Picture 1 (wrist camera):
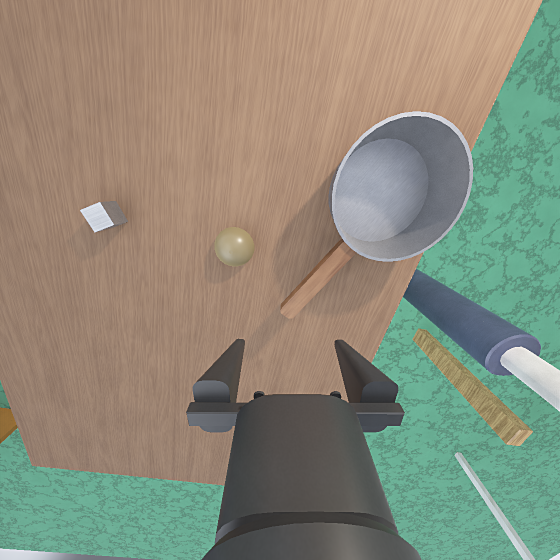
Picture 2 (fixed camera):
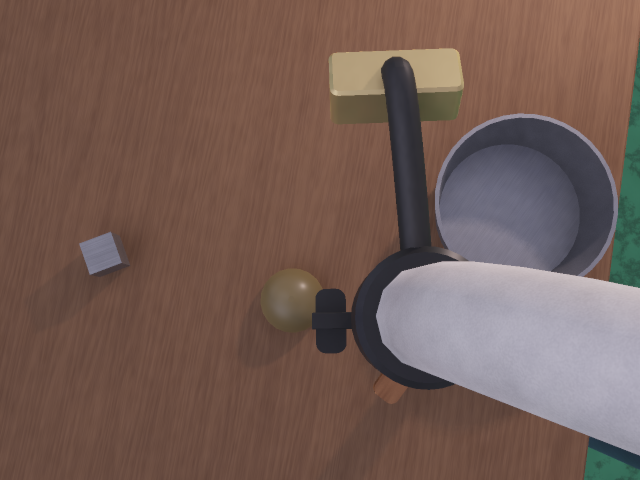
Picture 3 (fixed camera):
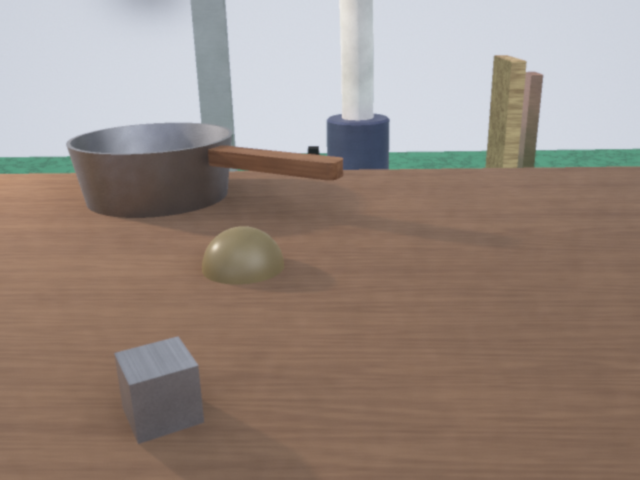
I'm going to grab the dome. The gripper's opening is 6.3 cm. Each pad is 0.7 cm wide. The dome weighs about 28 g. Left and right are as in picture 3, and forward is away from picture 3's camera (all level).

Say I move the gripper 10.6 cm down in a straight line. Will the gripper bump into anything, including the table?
No.
